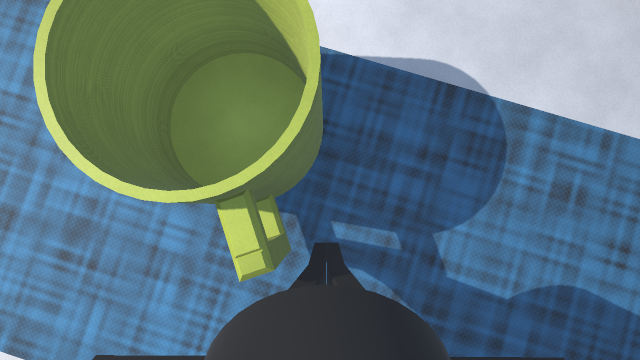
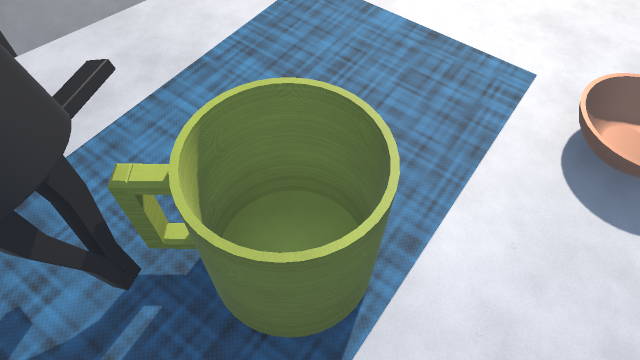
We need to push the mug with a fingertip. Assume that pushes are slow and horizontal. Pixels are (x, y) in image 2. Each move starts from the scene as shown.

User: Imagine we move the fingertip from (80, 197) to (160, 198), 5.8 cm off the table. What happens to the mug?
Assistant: It slides along with almost no turn.

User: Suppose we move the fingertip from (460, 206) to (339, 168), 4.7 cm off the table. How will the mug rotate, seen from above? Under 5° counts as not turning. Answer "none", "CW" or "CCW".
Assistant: CCW

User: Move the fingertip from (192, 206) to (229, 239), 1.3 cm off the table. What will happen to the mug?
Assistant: It slides, and turns counterclockwise by about 10° (seen from above).

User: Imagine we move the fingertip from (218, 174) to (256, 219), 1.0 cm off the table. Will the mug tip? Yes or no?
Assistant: No

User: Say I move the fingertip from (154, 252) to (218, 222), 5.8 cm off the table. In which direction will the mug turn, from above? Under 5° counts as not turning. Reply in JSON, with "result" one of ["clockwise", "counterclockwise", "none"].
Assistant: {"result": "none"}

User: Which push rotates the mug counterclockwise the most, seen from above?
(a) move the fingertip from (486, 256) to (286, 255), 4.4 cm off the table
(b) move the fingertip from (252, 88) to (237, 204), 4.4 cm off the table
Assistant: (b)
